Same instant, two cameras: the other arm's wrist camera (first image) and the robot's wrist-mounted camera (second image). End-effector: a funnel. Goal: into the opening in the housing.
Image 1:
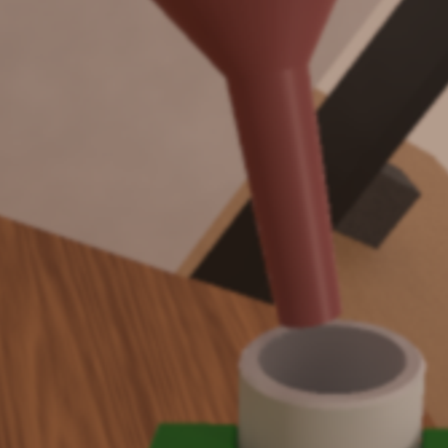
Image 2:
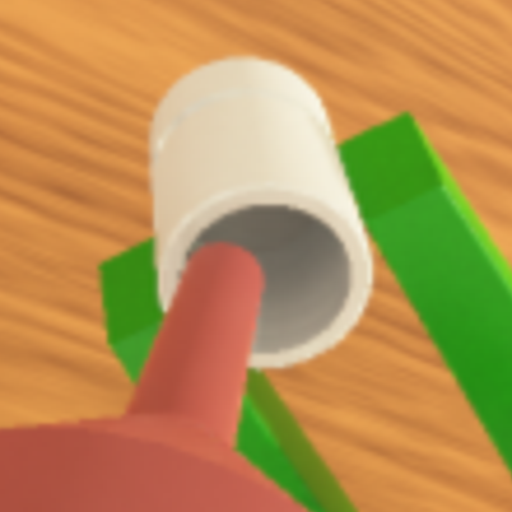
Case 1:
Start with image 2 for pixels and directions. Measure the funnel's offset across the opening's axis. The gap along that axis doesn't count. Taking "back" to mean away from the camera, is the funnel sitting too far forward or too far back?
too far forward

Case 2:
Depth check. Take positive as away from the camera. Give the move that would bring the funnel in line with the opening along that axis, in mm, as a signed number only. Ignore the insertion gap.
+2.4

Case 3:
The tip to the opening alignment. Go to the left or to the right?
right

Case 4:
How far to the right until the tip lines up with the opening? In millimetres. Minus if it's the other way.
3.2

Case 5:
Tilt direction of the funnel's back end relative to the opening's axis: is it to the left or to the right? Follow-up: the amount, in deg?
12.3° left
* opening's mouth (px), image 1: [332, 356]
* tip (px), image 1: [310, 316]
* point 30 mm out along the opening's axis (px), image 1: [342, 37]
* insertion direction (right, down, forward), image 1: [-0.04, 0.97, 0.25]
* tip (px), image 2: [223, 277]
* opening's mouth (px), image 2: [265, 280]
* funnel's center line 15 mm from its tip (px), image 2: [192, 384]
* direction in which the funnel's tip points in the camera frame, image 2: [0.21, -0.42, 0.88]
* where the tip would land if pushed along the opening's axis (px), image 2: [221, 261]
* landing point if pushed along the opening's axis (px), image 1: [309, 340]

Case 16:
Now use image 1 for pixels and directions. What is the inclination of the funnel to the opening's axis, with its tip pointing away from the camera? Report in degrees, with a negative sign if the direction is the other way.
-5.7

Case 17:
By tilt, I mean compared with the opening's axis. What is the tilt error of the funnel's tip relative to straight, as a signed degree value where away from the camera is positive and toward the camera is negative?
-5.7°
